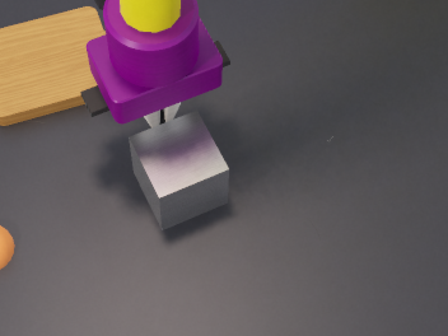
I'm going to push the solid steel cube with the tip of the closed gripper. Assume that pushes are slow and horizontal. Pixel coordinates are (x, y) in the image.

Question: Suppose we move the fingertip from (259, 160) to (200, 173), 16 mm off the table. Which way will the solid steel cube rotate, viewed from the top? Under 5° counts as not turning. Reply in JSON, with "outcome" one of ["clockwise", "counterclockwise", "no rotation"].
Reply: {"outcome": "no rotation"}

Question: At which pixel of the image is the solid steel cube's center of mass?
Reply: (179, 170)

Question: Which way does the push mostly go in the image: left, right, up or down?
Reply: left
